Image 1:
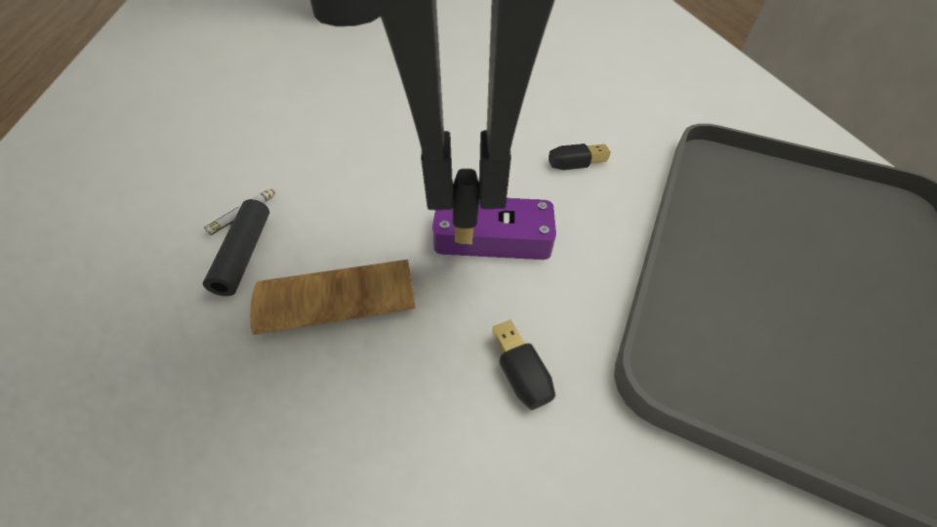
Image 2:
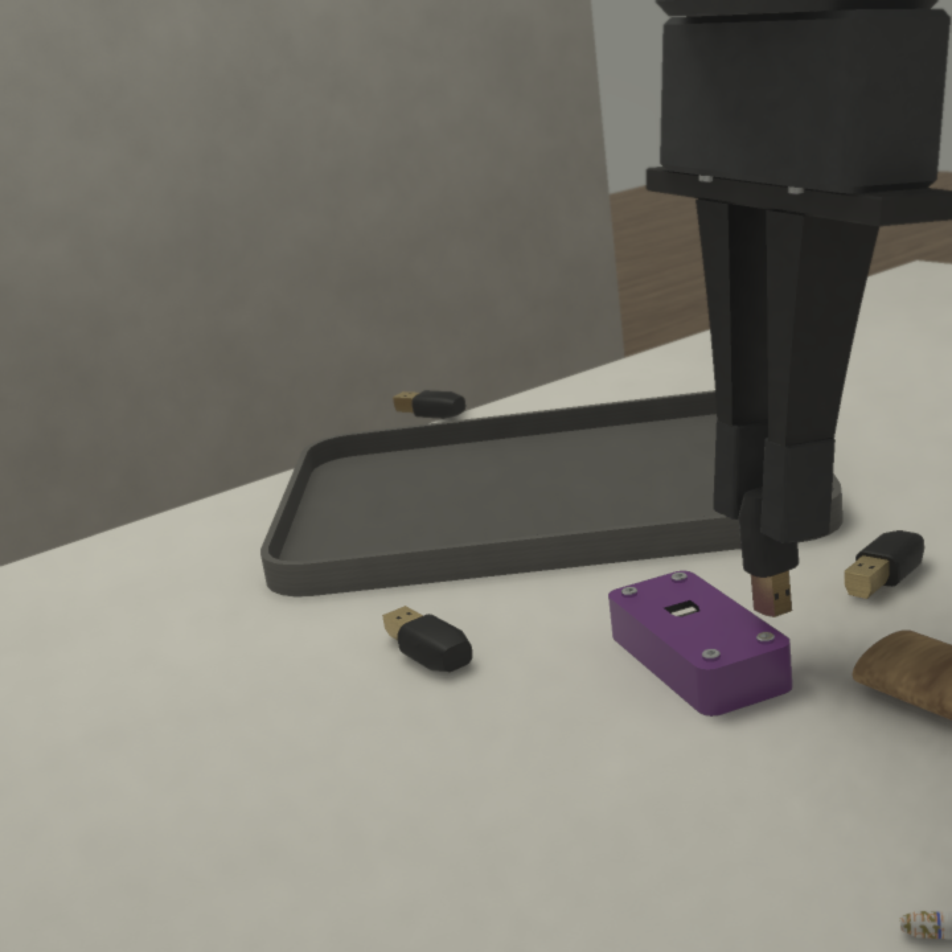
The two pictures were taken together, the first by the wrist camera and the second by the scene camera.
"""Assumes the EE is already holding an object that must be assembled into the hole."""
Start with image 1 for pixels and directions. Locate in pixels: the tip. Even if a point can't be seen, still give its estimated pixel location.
(463, 237)
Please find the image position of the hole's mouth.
(506, 216)
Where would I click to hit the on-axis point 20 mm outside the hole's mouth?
(510, 182)
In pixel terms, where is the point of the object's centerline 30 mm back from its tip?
(466, 182)
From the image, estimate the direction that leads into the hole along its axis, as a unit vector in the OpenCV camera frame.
[-0.02, 0.63, 0.78]
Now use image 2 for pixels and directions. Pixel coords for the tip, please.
(774, 610)
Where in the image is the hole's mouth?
(683, 608)
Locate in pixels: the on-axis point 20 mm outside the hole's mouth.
(677, 540)
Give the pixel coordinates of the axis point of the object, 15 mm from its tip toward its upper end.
(770, 556)
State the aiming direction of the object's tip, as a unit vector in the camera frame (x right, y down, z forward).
[0.14, 0.94, 0.30]
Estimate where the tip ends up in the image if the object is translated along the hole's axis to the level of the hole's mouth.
(775, 618)
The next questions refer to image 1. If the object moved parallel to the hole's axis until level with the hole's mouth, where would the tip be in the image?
(463, 241)
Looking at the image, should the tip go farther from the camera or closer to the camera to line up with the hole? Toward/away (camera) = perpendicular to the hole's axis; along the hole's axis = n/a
farther
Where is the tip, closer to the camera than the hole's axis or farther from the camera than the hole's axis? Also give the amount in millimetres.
closer, 17 mm
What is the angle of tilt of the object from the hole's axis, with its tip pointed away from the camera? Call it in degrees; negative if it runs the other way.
0
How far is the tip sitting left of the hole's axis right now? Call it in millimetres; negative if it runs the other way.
19
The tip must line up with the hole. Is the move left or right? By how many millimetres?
right, 19 mm
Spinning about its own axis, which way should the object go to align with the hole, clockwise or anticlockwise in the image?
It should go clockwise.
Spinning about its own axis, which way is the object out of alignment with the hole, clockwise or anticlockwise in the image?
It's out anticlockwise.
